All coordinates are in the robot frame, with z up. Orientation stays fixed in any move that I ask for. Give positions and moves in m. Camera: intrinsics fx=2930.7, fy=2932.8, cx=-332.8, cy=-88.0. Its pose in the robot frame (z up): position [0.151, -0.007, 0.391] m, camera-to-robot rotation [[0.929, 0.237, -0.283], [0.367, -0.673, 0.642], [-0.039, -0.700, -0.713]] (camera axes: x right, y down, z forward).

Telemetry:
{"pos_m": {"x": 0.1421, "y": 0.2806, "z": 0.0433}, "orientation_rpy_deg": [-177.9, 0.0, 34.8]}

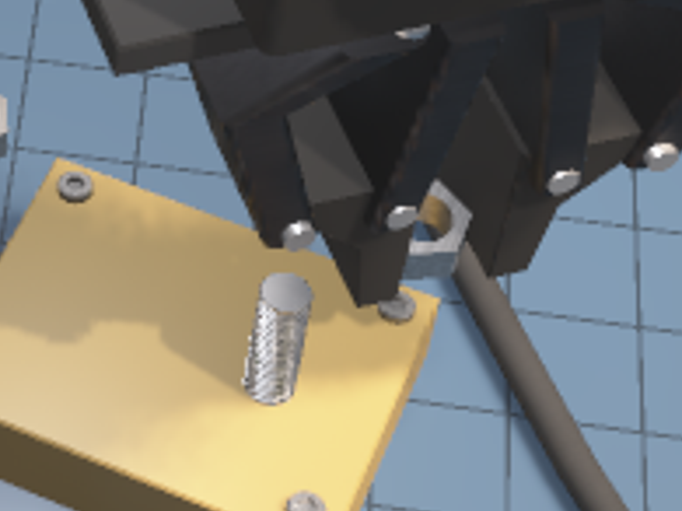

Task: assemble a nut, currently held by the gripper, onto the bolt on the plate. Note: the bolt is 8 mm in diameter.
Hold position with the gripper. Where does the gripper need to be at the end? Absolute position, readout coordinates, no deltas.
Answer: {"x": 0.1421, "y": 0.2806, "z": 0.0433}
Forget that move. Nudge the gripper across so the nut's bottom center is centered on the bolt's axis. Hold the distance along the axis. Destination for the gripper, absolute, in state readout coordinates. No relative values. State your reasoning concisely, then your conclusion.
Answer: Now at {"x": 0.1421, "y": 0.2806, "z": 0.0433}
Move by {"x": -0.0162, "y": -0.0134, "z": 0.0000}
x: 0.1421 - 0.0162 = 0.1259
y: 0.2806 - 0.0134 = 0.2672
z: 0.0433 + 0.0000 = 0.0433
=> {"x": 0.1259, "y": 0.2672, "z": 0.0433}
